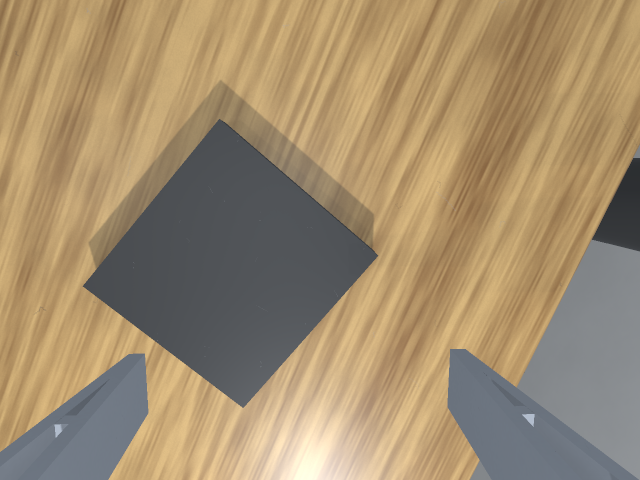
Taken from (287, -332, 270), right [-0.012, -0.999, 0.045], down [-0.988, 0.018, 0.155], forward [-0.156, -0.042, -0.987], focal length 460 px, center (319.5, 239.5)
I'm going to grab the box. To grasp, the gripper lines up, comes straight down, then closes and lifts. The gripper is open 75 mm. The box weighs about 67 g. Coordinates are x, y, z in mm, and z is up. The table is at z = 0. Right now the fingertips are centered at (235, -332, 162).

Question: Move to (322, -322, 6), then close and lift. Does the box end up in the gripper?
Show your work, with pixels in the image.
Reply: Open fingertips: (210, 103) and (346, 105)
Their height above the table: 6 mm
Way in: clear.
Between the pads: nothing. They close 2 mm to the side of it.
Answer: No
